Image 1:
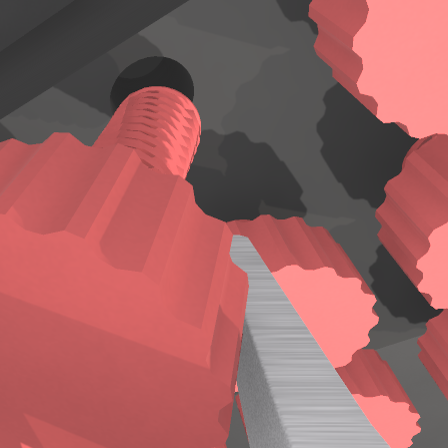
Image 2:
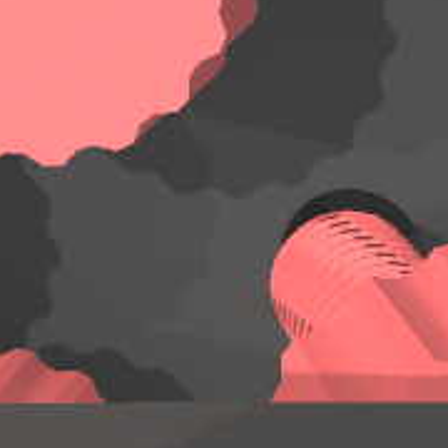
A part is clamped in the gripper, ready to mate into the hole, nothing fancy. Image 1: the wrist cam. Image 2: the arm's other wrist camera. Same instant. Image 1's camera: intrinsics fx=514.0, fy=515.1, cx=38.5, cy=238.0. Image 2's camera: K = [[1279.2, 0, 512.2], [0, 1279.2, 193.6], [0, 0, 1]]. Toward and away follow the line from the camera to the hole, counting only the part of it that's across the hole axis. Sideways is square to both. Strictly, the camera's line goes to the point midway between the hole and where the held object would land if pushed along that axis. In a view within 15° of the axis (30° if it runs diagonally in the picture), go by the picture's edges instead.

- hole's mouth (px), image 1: (151, 97)
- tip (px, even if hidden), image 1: (158, 126)
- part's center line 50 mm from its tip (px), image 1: (89, 260)
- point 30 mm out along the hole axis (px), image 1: (173, 160)
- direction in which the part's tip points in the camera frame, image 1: [0.39, -0.58, 0.72]
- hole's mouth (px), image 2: (351, 257)
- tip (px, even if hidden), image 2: (341, 278)
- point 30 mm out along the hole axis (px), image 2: (322, 343)
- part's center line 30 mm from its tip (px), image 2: (406, 370)
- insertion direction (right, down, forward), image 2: [0.00, -0.30, 0.95]
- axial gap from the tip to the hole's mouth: 12.1 mm
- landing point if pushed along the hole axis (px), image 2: (351, 247)
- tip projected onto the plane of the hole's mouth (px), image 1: (150, 103)
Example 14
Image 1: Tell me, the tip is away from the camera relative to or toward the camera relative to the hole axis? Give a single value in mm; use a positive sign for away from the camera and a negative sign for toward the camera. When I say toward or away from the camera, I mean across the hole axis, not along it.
+1.3
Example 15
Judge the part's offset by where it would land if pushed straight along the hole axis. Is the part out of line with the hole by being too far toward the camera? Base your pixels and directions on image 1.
No
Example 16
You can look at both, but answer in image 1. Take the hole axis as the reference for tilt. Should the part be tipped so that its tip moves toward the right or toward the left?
Its tip should move toward the left.
